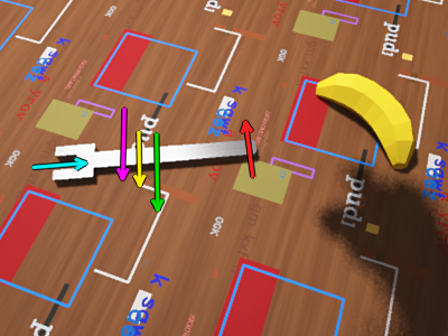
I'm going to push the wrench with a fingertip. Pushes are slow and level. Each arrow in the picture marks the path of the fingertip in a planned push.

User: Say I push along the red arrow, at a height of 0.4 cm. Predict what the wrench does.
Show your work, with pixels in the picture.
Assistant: The push goes from (252, 176) to (245, 122).
In the picture, it goes mostly up.
The center of mass is at (147, 157).
The push's line passes right of the center of mass.
Pushing up, right of the center of mass, turns it counterclockwise.
Answer: It slides, and turns counterclockwise by about 20° (seen from above).
